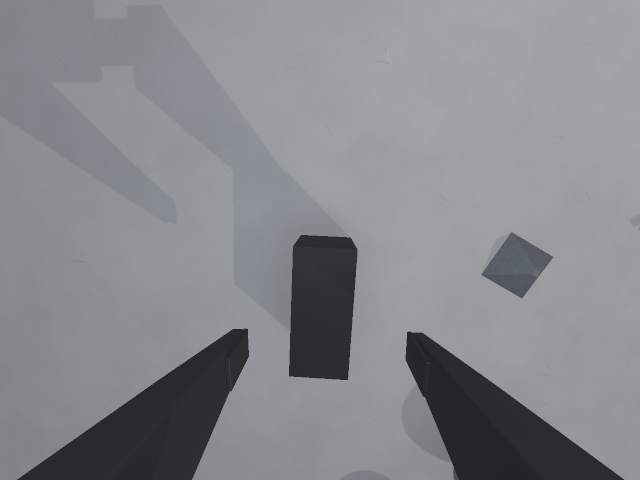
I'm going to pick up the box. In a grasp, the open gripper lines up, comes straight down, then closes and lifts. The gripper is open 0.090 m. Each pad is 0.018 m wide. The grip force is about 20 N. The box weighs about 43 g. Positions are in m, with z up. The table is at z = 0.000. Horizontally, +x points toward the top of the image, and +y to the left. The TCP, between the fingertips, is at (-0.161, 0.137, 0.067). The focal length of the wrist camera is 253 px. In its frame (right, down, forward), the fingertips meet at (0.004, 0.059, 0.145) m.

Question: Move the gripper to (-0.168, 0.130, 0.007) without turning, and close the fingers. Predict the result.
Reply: It's held firmly, and lifts cleanly.
